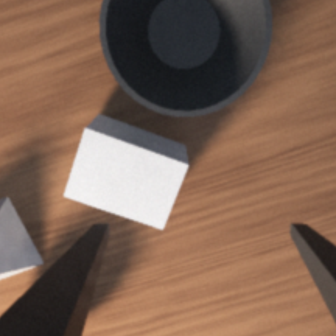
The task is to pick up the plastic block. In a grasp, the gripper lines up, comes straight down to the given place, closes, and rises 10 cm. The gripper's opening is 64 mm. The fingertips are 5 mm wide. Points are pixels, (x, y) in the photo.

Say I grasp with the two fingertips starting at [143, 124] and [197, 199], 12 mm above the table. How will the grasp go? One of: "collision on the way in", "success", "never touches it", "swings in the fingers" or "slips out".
slips out
